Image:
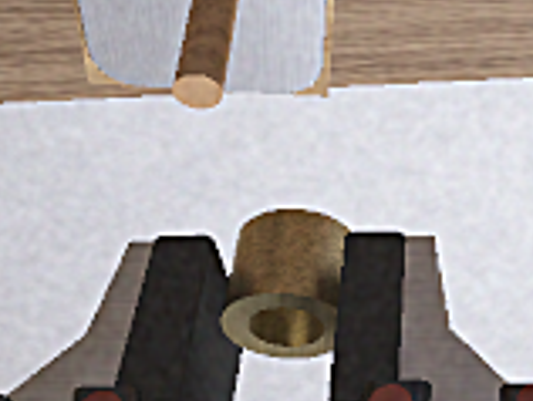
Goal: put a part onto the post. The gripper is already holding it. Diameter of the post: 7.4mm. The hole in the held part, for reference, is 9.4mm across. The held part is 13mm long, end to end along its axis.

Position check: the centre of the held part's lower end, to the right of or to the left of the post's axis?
right
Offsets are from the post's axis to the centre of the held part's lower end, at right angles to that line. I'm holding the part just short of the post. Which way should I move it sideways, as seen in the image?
Left.
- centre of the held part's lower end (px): (298, 243)
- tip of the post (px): (197, 92)
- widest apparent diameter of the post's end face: 51 px
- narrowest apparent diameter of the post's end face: 33 px
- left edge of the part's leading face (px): (238, 234)
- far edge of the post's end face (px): (196, 109)
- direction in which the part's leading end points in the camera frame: [-0.01, -0.73, 0.68]
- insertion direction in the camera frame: [-0.06, -0.73, 0.68]
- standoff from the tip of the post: 28 mm
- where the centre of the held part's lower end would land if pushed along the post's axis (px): (309, 93)
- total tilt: 3°
